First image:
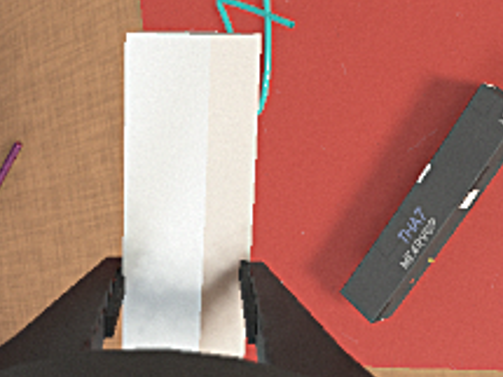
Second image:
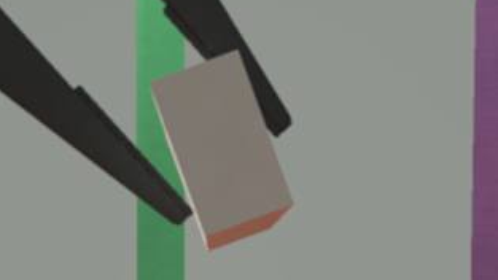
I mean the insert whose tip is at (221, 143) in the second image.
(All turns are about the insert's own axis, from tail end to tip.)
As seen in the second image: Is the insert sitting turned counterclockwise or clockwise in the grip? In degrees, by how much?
clockwise, 22 deg
